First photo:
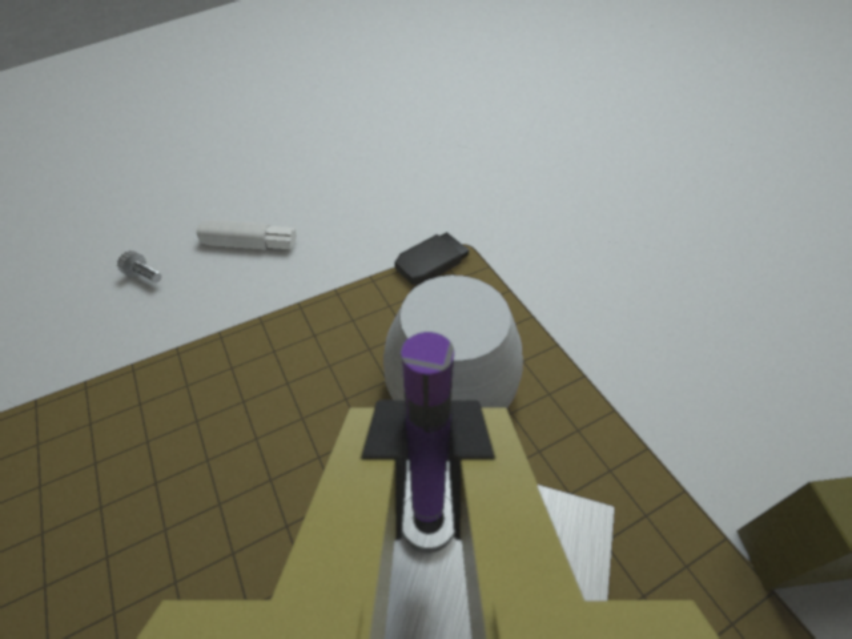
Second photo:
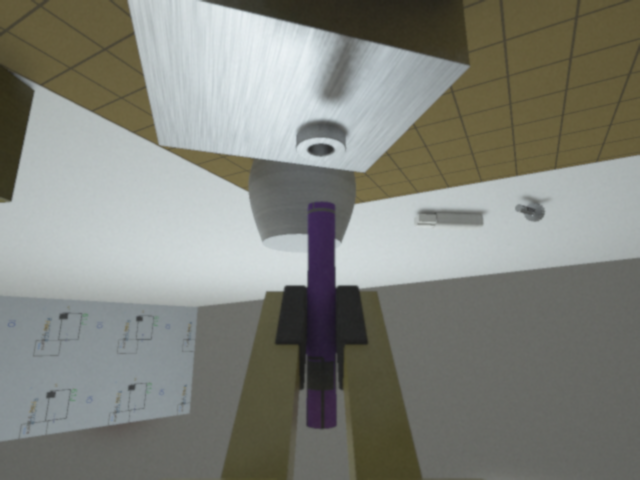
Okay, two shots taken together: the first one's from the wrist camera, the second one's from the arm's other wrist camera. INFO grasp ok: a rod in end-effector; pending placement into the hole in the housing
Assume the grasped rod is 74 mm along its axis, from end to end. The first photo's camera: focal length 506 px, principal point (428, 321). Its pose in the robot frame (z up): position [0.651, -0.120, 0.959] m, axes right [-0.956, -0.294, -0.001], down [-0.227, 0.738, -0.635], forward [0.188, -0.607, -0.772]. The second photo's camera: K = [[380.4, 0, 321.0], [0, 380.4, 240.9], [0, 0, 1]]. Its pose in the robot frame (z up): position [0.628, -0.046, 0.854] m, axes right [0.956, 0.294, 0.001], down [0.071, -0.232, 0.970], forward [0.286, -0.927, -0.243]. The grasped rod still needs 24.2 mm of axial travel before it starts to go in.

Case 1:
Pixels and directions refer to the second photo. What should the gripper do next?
Swing the rod's rear end 2° nearer to the camera, pivoting on its leading end. Move the rod 4 mm further from the camera. Then guide it straight in.
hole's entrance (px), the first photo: (428, 517)
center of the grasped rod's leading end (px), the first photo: (428, 504)
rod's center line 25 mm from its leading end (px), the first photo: (428, 467)
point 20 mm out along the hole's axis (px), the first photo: (428, 496)
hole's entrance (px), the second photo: (320, 150)
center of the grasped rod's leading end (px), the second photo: (321, 205)
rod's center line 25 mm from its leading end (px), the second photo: (321, 274)
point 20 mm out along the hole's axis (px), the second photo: (320, 198)
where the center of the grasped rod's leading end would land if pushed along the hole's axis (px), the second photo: (321, 145)
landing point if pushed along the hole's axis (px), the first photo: (428, 530)
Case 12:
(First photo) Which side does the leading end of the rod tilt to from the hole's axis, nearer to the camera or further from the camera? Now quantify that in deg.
nearer, 2°
